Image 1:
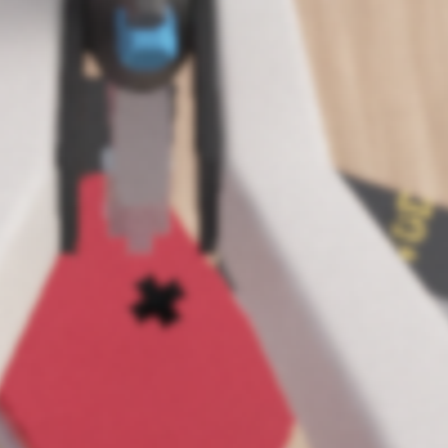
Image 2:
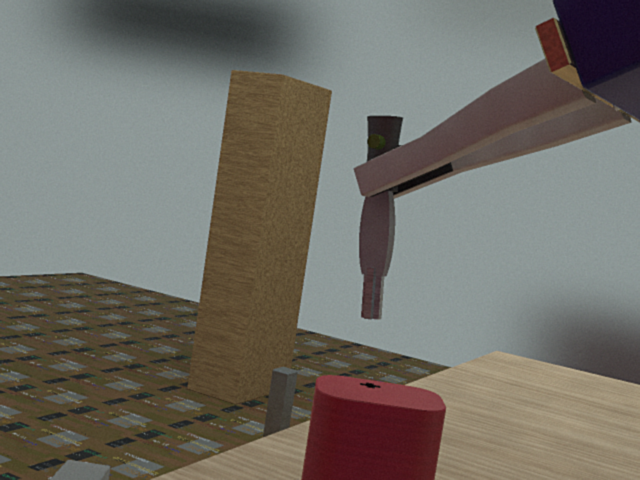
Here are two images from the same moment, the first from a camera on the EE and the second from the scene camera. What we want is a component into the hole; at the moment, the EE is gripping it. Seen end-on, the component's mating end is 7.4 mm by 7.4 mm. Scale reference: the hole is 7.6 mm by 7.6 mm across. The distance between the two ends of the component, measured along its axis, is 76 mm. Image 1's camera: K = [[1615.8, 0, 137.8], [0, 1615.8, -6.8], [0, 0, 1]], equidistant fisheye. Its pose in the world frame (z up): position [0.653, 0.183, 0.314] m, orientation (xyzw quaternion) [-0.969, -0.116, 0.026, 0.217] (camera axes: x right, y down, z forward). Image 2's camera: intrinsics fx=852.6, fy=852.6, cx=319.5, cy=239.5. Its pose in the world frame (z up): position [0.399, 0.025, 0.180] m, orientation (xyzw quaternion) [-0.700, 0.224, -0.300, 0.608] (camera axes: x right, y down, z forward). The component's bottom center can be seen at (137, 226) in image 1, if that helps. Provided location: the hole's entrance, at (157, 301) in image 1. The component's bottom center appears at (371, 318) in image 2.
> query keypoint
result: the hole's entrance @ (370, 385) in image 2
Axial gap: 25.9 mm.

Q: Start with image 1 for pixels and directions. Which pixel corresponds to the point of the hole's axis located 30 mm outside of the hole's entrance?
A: (160, 237)
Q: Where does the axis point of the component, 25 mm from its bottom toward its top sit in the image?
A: (137, 136)
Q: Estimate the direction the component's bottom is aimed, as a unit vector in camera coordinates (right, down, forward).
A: [0.00, 0.51, 0.86]
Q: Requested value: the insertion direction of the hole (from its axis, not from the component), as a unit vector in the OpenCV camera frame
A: [0.00, 0.43, 0.90]
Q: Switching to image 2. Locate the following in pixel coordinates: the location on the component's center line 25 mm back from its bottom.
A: (375, 252)
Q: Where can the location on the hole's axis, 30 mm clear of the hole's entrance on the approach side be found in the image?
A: (382, 308)
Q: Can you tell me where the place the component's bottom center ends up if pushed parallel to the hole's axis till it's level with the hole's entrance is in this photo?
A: (360, 384)
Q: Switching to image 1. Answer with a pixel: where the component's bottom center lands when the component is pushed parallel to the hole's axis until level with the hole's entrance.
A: (137, 282)
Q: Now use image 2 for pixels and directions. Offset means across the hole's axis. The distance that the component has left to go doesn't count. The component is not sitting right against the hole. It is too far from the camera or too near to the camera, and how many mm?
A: Too near to the camera, by 1.1 mm.
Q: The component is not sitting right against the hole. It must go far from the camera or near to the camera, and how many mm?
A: Far from the camera, by 1.1 mm.
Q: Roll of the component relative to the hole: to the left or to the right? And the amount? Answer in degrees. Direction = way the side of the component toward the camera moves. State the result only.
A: 28° left
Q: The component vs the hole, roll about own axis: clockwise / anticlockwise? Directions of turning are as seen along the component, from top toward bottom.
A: clockwise
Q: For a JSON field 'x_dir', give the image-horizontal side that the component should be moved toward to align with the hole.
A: right
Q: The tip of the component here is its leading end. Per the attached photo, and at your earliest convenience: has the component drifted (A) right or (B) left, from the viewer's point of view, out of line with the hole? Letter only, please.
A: B
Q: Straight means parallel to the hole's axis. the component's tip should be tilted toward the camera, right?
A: no
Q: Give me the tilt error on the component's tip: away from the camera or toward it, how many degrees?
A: Toward the camera, 3°
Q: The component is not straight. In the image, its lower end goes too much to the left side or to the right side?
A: right
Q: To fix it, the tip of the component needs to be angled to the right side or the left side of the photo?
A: It needs to be angled to the left side.
